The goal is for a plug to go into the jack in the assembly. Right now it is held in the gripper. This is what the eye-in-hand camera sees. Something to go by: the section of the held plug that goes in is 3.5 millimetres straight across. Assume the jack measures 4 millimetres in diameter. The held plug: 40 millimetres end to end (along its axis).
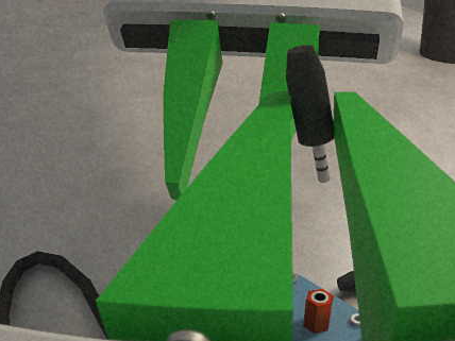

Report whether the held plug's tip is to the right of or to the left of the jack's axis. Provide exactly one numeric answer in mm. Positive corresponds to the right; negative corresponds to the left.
-2
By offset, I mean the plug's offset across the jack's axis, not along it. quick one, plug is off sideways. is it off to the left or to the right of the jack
to the left
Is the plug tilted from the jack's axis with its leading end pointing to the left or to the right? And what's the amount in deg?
right, 13.3°
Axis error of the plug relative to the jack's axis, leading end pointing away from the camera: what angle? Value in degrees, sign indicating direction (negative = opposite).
2.1
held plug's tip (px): (324, 180)
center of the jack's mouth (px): (319, 297)
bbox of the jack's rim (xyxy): [314, 293, 325, 301]
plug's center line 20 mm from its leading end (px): (313, 117)
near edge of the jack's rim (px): (319, 301)
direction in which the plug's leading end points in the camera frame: [0.18, 0.91, 0.36]
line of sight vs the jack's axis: 47.8°
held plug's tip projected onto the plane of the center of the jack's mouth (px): (312, 295)
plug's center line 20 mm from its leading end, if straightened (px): (330, 116)
